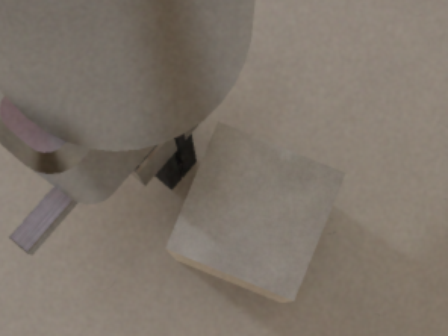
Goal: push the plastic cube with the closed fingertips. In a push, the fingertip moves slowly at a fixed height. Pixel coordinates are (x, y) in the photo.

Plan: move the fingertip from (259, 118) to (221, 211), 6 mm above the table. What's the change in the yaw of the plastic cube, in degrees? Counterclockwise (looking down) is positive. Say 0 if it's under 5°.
32
